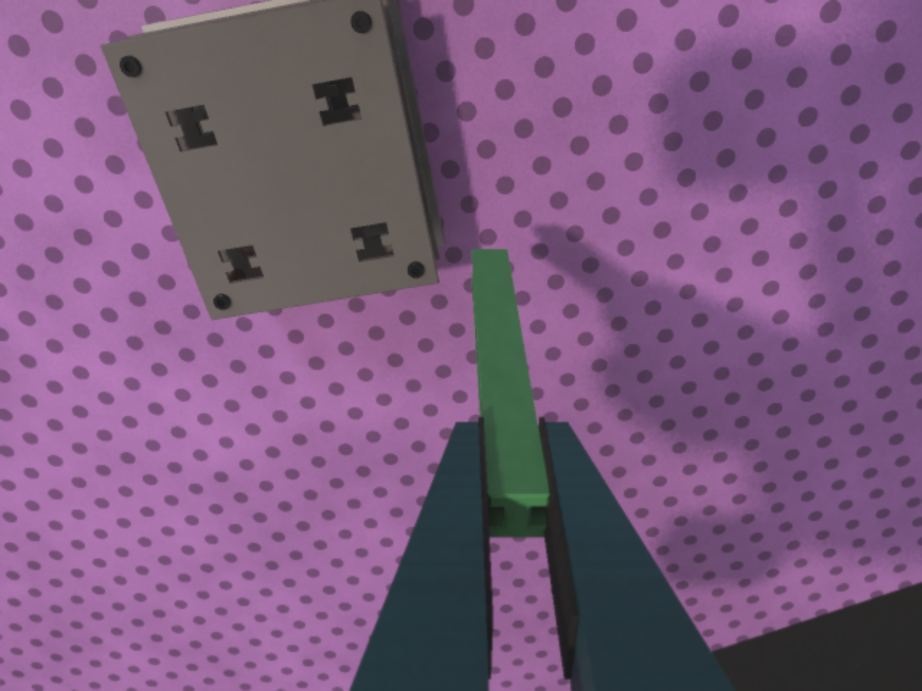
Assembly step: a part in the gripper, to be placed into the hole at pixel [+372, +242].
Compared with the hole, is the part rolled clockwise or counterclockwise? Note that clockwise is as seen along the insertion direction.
Clockwise
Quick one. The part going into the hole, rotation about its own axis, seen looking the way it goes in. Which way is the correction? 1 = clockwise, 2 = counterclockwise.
2
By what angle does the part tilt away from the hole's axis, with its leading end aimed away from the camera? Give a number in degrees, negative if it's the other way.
-0.9
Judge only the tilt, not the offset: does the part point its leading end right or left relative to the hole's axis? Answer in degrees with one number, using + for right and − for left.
0.3
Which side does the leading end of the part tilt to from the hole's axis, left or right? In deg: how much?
0.3 degrees right
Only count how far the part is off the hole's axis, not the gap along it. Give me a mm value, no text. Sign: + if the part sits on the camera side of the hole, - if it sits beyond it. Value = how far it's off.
2.6
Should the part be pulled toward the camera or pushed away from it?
pushed
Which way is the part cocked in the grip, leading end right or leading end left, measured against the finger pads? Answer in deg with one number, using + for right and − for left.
-0.6
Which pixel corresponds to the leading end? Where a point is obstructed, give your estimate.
(489, 264)
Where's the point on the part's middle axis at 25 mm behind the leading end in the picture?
(494, 312)
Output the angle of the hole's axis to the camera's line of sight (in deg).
22.6
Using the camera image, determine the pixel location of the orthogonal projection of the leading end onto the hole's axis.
(366, 266)
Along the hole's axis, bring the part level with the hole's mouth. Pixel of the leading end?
(486, 240)
